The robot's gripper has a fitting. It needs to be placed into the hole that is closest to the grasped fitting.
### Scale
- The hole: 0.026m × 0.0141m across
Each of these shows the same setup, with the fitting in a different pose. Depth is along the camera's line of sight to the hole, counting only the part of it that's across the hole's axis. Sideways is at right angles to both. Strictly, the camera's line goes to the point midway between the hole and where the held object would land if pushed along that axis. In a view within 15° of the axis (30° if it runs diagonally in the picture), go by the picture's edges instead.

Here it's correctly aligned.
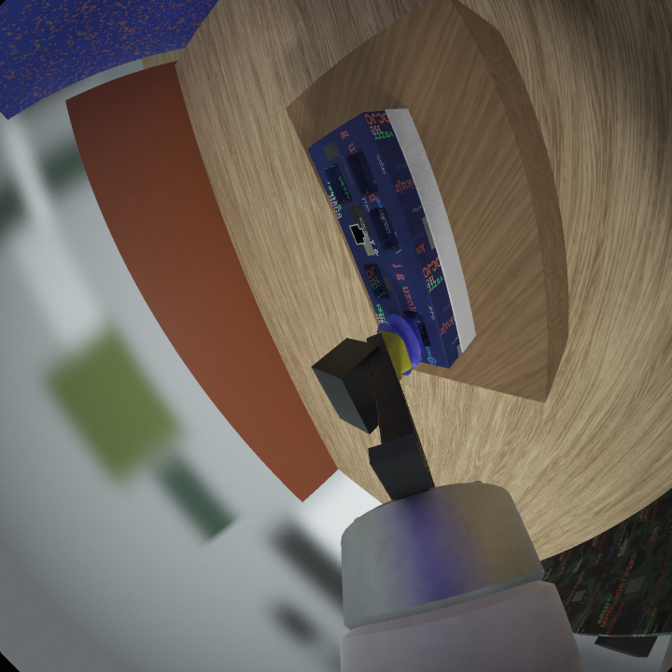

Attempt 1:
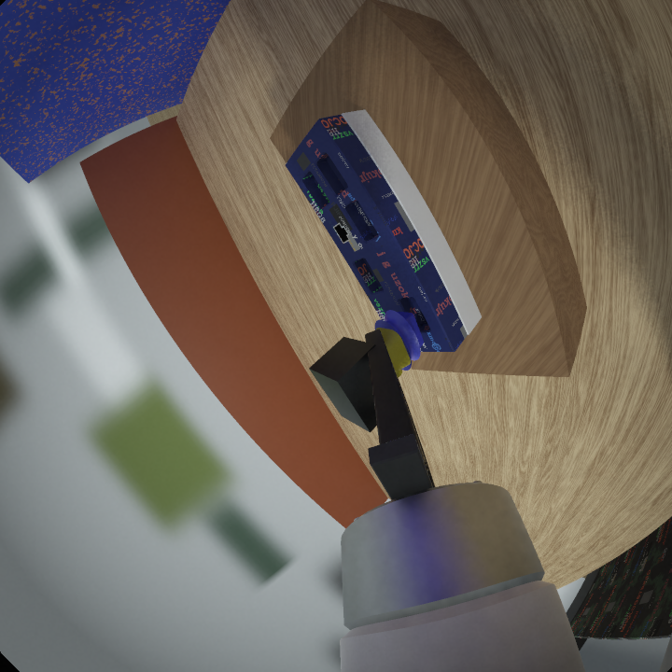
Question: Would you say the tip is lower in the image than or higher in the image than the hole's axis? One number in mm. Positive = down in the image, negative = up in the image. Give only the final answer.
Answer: 4.0
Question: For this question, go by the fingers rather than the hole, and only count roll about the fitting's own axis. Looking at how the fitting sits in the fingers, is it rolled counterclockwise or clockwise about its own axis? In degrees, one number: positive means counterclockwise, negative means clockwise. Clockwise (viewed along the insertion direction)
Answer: 0
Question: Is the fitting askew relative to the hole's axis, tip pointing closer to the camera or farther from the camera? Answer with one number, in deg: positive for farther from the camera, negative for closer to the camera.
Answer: -2
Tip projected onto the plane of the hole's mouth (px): [417, 321]
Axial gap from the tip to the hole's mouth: 6.7 mm

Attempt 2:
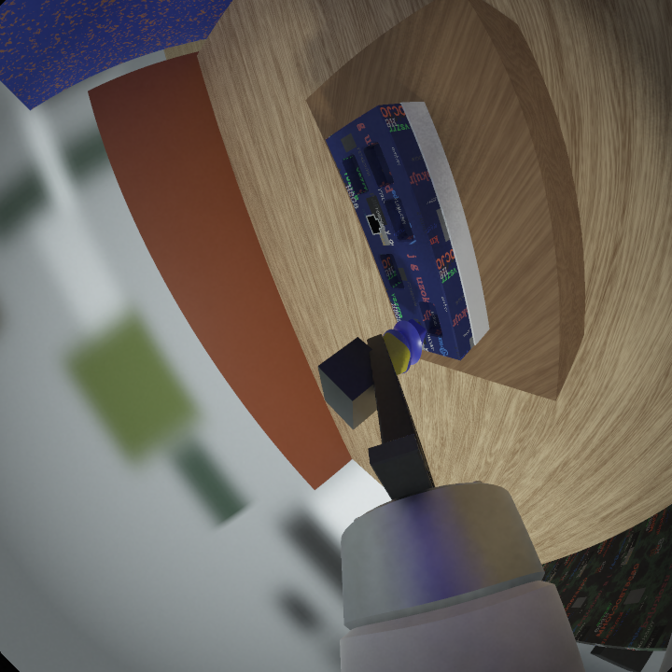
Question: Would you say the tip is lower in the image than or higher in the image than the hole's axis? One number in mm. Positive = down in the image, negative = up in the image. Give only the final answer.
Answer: 2.0
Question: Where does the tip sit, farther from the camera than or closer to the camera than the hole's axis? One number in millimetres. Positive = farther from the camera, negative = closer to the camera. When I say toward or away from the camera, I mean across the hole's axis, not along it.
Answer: 2.6
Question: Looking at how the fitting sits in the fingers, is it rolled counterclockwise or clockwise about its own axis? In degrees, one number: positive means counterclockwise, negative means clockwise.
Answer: -31
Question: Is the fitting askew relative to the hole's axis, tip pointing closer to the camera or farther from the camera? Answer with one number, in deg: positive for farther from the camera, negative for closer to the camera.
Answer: 0
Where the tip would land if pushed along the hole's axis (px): [430, 323]
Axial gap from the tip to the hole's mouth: 15.4 mm

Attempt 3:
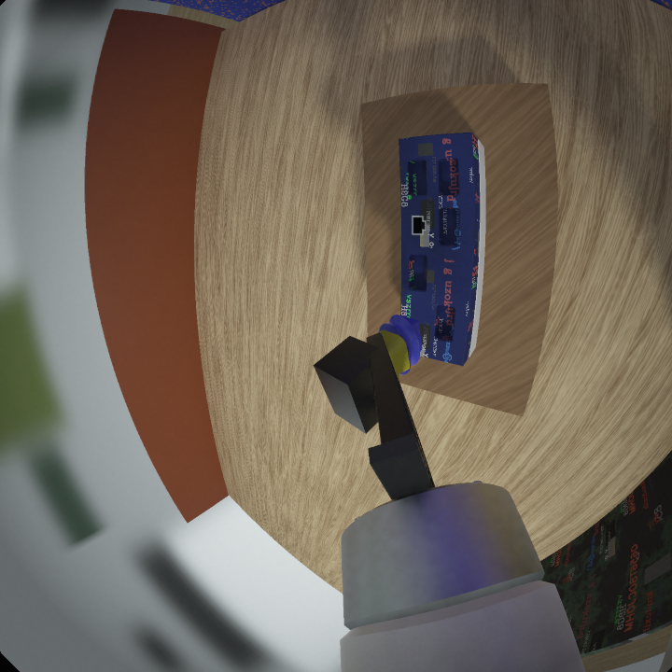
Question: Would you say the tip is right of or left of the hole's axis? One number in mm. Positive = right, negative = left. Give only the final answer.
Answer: -11.9
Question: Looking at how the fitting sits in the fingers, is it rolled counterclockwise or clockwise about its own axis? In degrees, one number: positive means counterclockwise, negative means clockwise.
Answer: -10
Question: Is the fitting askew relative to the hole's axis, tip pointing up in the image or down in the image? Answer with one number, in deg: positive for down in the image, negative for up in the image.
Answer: -19
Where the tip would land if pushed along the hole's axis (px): [429, 320]
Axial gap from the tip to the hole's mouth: 30.6 mm

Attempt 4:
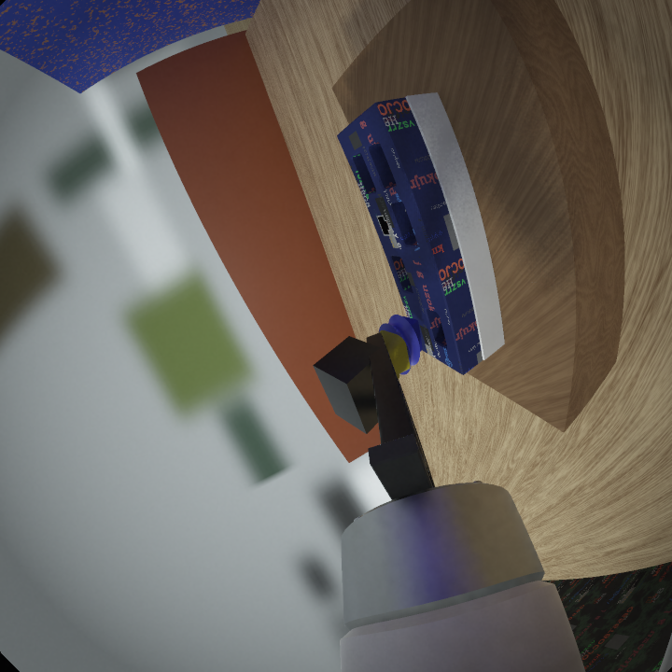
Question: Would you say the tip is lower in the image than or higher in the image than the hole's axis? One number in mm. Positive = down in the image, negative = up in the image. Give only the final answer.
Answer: -5.8
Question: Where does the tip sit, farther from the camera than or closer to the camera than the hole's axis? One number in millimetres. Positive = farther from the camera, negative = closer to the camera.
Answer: 8.6
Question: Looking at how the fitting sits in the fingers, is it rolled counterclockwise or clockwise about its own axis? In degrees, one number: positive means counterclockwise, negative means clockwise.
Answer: -9
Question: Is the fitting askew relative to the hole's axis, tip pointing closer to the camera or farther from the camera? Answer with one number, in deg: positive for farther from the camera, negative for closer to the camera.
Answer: 16
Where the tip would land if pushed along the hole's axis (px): [426, 324]
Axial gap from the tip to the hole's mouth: 11.9 mm
